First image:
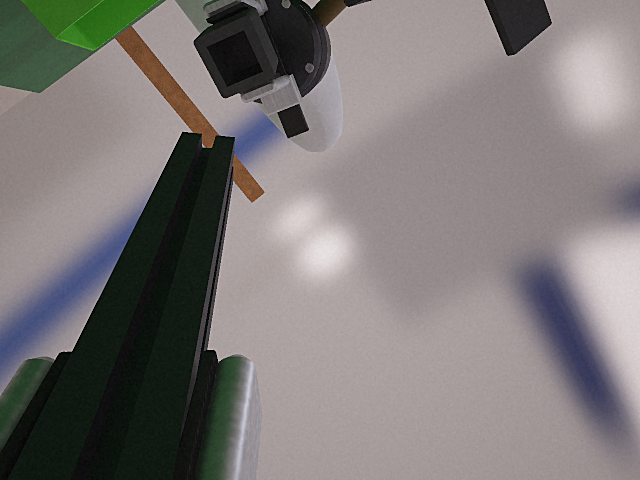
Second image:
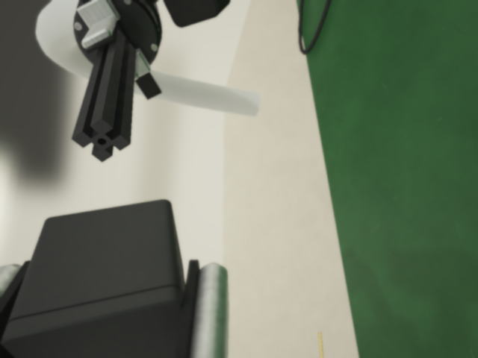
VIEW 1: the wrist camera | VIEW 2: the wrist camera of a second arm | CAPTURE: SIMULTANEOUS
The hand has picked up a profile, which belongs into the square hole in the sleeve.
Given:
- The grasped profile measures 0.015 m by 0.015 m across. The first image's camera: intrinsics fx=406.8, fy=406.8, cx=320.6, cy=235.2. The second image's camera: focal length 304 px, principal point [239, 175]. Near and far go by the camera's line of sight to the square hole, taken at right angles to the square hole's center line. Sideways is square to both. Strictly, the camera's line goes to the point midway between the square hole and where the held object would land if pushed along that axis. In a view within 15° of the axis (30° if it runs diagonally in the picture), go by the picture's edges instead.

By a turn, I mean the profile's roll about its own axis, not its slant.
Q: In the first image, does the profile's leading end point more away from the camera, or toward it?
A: away
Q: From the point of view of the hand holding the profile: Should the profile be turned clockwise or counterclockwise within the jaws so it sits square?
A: counterclockwise
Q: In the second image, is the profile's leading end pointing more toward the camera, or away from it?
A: toward
